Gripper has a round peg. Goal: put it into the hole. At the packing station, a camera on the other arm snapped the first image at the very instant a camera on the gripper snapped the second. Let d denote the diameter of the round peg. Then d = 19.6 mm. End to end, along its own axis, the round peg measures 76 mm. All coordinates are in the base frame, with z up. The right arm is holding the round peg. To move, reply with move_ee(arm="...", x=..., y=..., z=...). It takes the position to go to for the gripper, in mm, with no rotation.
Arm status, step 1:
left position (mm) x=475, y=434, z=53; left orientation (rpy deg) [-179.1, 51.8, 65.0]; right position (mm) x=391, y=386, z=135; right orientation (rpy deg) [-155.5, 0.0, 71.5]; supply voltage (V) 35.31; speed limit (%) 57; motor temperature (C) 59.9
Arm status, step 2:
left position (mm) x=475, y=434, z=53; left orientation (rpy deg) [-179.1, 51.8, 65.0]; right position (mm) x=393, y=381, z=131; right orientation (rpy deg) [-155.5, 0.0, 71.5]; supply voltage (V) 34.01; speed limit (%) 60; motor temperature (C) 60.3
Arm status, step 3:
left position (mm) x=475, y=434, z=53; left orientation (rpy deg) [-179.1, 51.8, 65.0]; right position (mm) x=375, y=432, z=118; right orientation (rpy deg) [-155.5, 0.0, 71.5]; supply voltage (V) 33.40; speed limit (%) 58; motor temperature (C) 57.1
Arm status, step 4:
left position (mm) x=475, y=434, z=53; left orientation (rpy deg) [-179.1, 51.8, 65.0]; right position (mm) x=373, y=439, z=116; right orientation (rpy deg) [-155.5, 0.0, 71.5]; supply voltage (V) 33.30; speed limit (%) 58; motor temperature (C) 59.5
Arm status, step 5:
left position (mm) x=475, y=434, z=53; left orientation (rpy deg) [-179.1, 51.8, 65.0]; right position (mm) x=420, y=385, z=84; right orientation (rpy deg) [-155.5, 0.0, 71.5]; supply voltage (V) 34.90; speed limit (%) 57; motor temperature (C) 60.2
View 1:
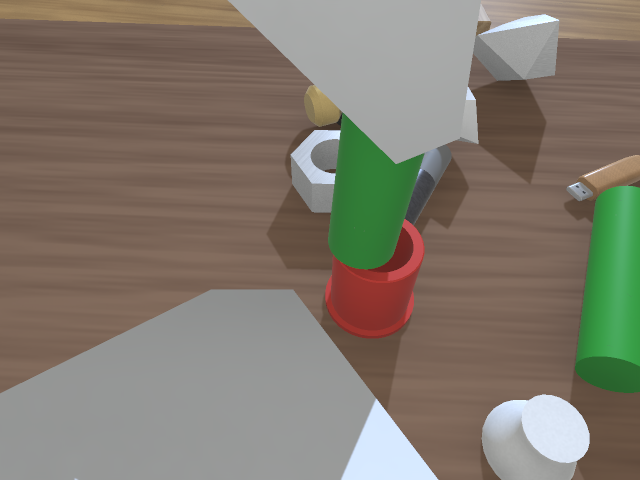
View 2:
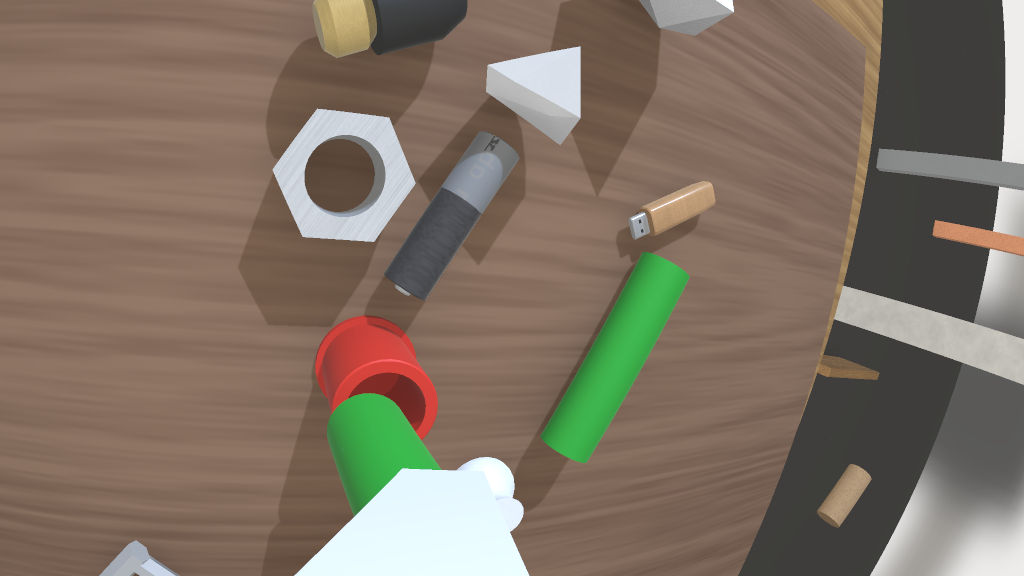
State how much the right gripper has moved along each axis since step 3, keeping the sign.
x=45, y=-47, z=-34
